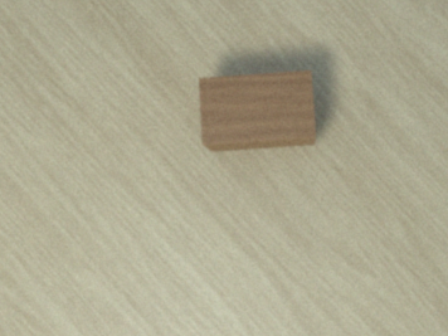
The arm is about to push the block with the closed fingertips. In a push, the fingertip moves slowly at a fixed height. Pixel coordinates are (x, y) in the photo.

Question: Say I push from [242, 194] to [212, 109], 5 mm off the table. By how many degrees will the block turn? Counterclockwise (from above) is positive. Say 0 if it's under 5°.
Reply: -46
